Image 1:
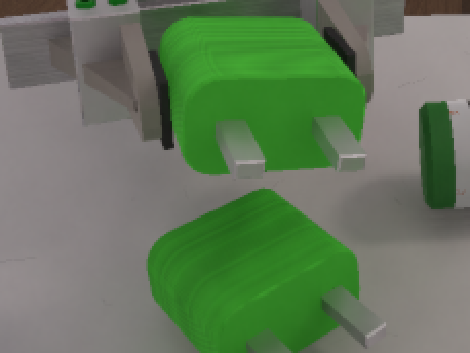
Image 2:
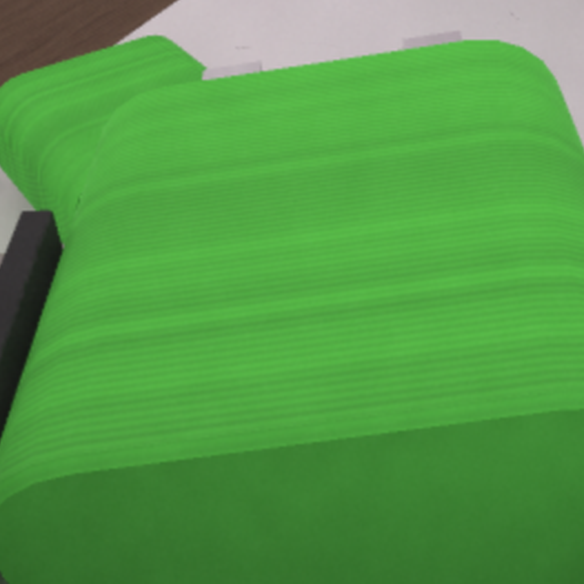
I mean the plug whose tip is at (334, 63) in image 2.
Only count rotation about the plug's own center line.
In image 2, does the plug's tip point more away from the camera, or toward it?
away
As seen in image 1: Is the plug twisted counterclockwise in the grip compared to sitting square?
no
